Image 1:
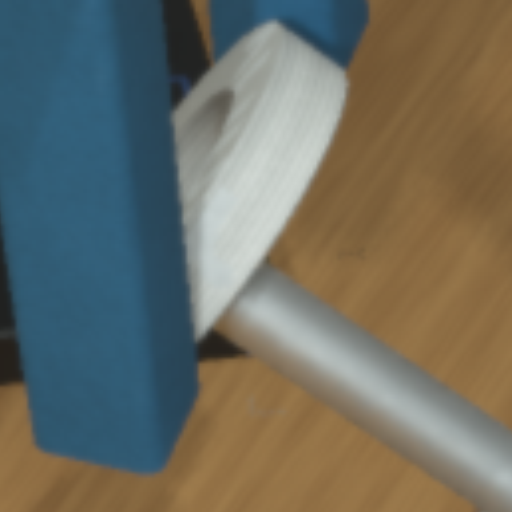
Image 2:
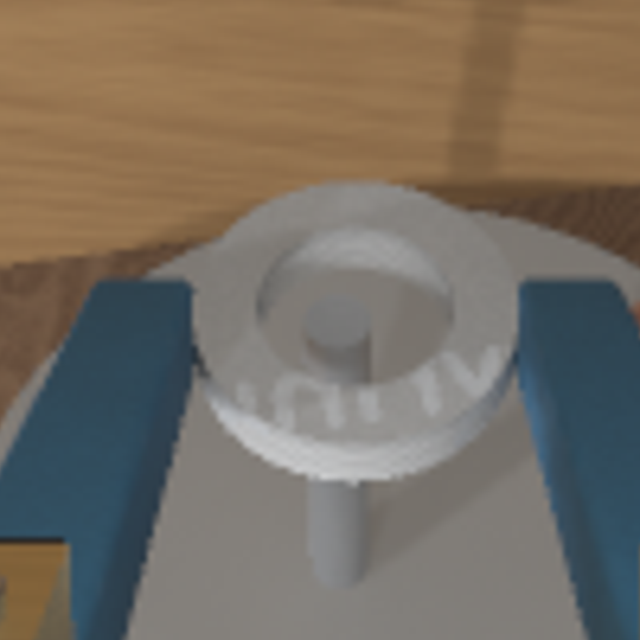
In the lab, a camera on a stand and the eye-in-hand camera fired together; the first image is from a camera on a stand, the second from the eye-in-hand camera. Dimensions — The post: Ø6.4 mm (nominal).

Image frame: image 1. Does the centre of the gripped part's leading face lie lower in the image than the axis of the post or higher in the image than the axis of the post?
Higher
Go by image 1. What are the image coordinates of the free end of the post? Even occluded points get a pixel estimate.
(204, 271)
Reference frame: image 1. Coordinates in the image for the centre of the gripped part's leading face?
(228, 235)
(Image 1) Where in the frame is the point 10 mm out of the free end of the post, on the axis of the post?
(96, 197)
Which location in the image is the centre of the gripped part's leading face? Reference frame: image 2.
(355, 344)
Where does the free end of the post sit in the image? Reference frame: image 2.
(337, 320)
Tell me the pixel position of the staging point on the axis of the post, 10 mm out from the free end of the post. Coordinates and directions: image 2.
(336, 254)
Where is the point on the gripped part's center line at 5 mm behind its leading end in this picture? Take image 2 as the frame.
(355, 312)
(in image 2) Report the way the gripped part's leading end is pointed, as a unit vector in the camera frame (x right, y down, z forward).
[0.00, 0.70, 0.71]
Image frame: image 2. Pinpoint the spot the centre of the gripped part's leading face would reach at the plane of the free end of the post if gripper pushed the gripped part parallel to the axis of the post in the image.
(355, 346)
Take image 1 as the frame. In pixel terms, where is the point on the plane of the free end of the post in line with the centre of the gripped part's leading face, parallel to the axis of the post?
(231, 237)
